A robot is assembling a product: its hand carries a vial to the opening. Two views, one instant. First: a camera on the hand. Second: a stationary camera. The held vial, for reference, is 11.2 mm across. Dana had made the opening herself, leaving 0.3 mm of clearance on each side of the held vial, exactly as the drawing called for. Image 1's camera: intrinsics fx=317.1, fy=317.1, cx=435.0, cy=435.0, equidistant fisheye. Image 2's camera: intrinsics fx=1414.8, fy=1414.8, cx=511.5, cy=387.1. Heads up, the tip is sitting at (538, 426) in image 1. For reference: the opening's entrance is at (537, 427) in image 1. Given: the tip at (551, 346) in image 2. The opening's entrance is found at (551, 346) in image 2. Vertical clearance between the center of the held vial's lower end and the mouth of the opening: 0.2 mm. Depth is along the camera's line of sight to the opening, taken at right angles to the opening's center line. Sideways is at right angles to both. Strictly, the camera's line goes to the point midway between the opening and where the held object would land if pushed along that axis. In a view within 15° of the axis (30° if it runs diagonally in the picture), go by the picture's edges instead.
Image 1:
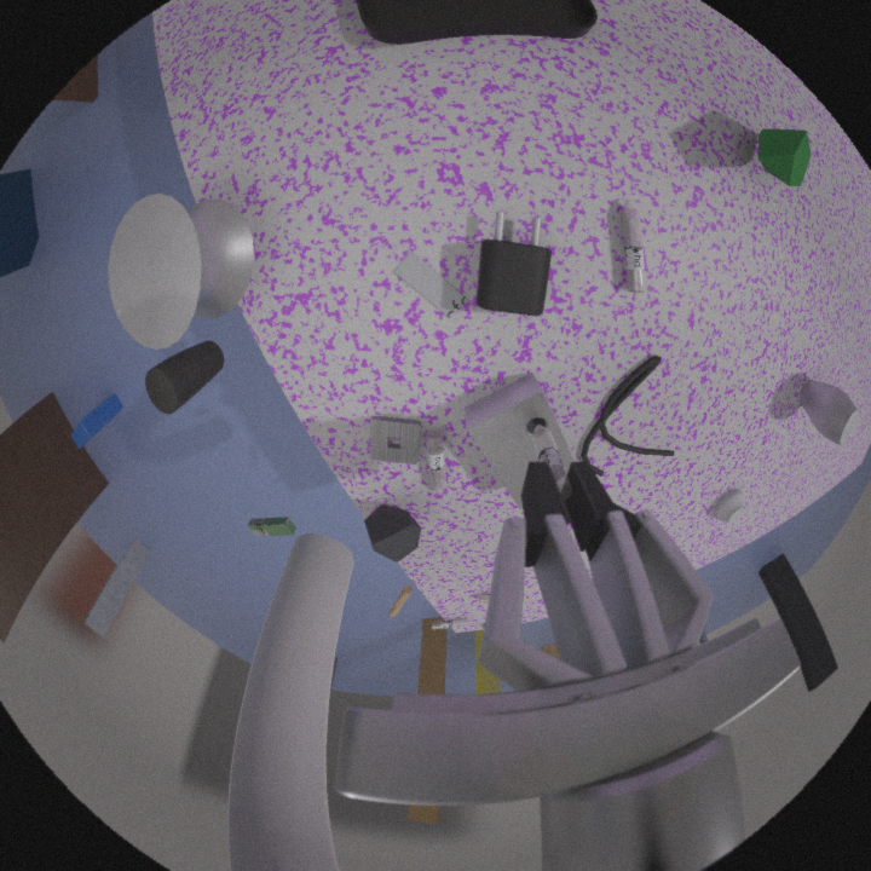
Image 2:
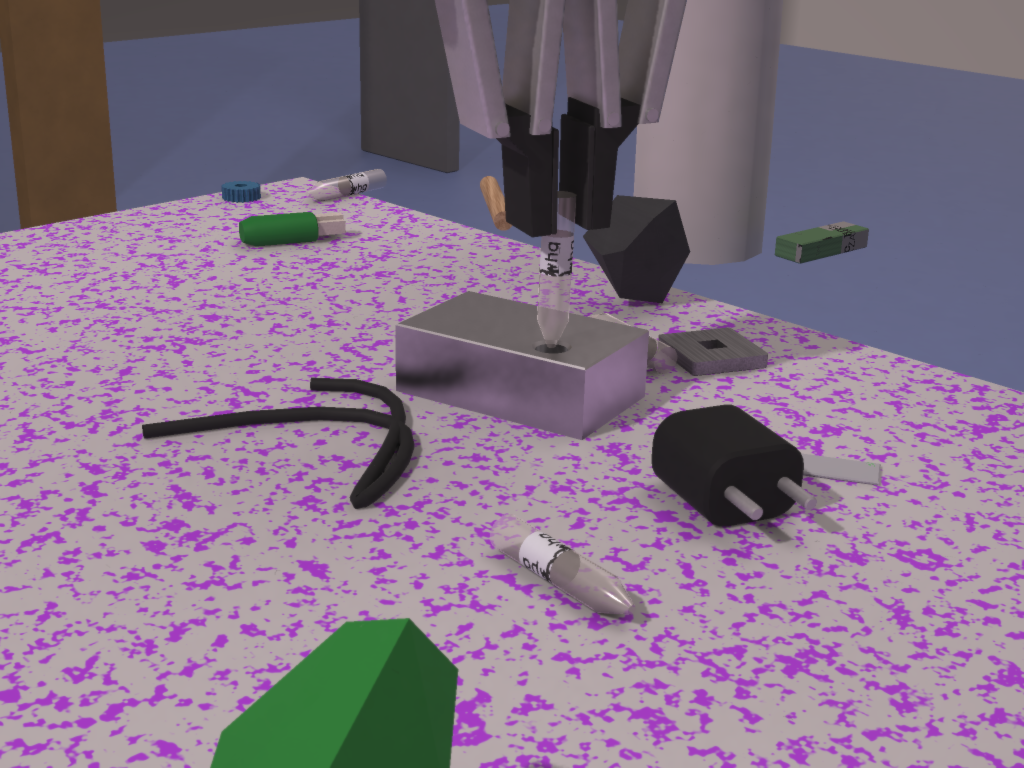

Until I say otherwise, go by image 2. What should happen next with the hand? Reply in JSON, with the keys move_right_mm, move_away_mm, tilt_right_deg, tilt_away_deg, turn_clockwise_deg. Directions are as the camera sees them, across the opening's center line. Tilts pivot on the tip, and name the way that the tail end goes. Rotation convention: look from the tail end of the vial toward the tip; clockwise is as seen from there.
{"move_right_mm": 0.2, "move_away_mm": 0.9, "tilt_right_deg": -1, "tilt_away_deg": -2, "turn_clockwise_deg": 0}
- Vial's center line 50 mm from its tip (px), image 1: (557, 485)
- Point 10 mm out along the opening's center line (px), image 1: (541, 437)
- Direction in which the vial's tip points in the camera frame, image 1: [0.08, -0.56, 0.82]
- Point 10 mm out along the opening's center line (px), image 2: (552, 320)
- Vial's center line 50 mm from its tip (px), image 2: (559, 209)
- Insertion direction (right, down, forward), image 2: [-0.03, 0.93, 0.37]
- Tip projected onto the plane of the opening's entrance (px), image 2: (551, 347)
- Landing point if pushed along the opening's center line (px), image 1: (538, 426)
